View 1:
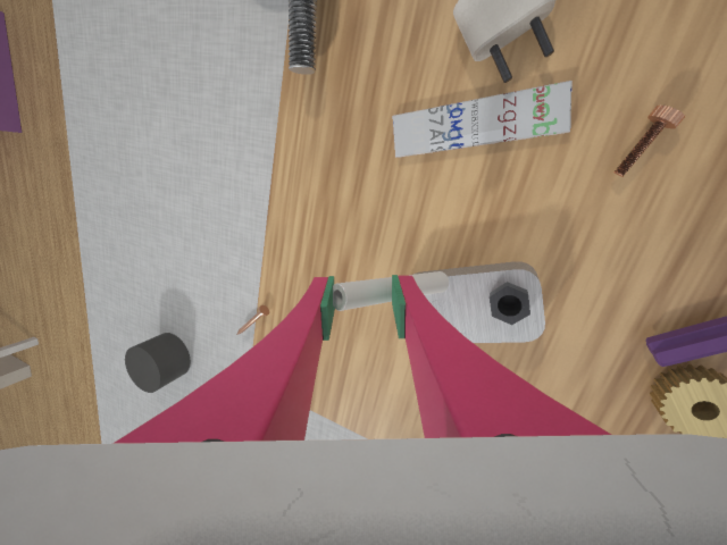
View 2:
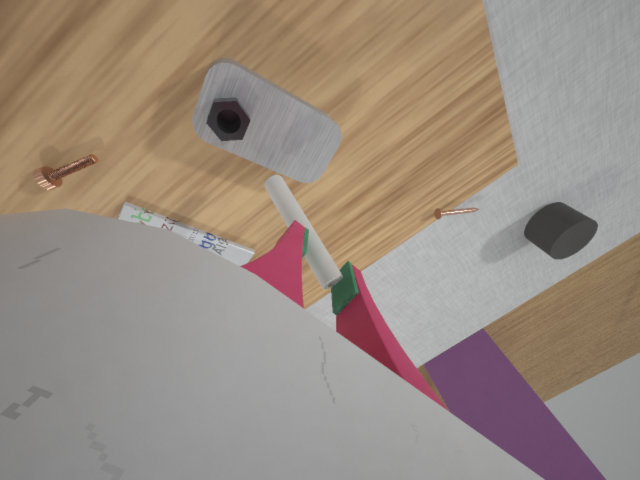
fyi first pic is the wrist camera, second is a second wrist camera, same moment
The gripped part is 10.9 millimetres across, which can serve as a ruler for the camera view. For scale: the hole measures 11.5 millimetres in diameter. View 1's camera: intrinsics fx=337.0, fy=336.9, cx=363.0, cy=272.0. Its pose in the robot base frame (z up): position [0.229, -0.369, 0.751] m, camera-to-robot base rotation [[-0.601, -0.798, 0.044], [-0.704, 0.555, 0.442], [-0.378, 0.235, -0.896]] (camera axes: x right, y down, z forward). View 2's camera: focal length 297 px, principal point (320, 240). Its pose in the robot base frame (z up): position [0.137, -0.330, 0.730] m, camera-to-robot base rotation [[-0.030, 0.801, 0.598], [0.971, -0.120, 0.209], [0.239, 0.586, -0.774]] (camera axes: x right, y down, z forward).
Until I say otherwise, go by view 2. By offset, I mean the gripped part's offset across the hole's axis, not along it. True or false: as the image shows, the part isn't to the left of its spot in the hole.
True
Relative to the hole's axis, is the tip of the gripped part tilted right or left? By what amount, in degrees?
left, 15°
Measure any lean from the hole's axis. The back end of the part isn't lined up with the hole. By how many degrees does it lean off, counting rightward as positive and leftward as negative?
+15°
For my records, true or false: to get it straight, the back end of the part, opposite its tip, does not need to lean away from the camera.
True
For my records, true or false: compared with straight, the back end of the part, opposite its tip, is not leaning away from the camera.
False
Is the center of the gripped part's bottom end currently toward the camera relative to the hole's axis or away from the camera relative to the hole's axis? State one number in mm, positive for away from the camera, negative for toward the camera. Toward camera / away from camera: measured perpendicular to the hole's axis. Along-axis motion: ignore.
32
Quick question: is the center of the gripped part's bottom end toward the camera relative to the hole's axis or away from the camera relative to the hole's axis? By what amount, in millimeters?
away, 32 mm
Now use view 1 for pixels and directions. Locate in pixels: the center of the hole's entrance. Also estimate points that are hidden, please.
(509, 305)
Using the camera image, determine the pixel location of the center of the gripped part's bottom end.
(440, 281)
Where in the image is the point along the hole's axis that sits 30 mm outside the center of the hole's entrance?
(510, 328)
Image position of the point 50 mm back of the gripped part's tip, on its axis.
(367, 292)
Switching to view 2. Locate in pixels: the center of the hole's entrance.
(228, 121)
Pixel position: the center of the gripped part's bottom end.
(273, 182)
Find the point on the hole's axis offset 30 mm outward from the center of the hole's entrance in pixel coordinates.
(228, 141)
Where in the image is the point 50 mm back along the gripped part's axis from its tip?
(317, 255)
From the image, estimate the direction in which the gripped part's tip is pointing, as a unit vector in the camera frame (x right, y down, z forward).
[-0.48, -0.78, 0.40]
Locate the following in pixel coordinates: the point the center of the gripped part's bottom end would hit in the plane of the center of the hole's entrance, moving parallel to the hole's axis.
(271, 176)
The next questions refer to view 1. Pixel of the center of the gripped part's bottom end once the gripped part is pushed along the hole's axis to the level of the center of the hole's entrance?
(442, 278)
